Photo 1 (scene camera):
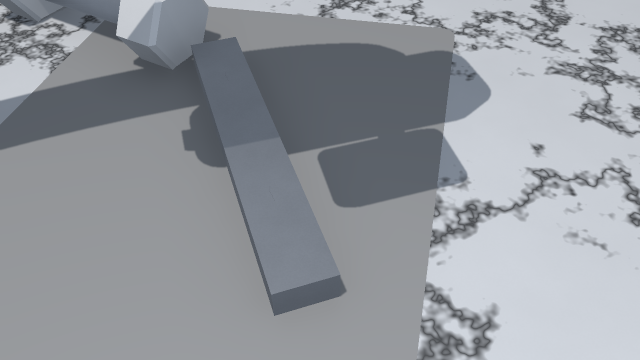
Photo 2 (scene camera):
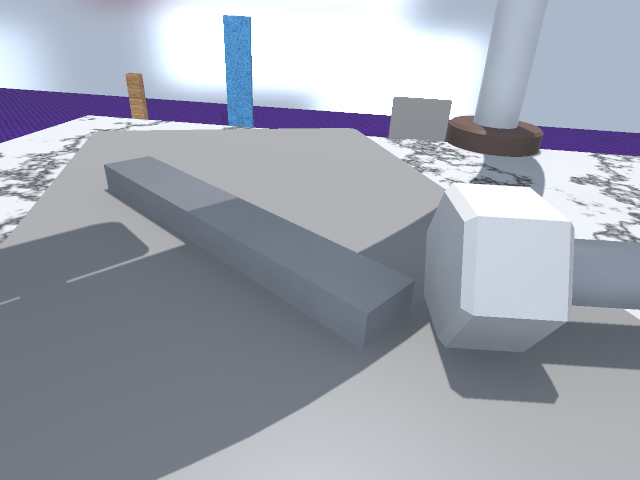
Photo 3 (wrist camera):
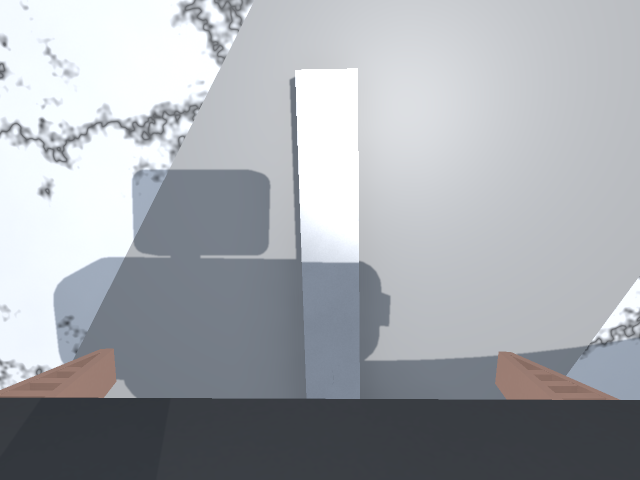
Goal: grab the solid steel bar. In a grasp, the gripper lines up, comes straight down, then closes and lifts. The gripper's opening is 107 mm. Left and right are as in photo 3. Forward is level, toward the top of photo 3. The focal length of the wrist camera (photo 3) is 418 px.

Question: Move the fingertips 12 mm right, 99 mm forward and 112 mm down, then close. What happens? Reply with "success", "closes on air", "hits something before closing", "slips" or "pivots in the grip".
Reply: pivots in the grip

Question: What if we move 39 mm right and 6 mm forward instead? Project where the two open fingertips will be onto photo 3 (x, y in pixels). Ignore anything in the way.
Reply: [255, 343] and [635, 346]

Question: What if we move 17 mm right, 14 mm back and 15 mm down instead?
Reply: [195, 382] and [524, 384]
